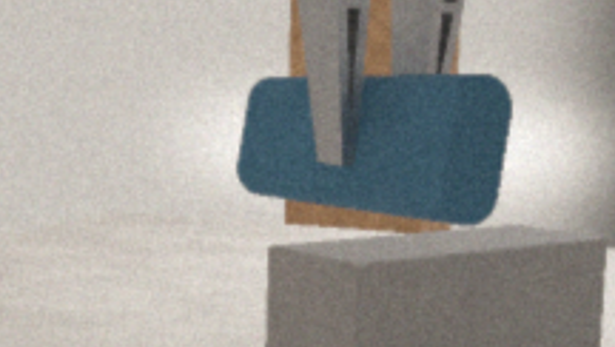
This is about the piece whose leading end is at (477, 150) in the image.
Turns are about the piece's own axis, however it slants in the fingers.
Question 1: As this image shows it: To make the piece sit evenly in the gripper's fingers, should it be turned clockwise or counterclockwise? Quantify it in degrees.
10° counterclockwise
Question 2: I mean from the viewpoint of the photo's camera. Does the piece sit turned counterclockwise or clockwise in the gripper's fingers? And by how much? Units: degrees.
10° clockwise
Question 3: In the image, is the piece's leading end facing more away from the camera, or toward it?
toward
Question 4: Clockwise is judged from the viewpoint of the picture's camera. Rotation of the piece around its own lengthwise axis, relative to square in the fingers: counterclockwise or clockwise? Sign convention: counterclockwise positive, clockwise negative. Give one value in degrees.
-10
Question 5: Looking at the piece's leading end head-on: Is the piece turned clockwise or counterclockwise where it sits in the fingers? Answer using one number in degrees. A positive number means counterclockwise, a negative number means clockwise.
-10
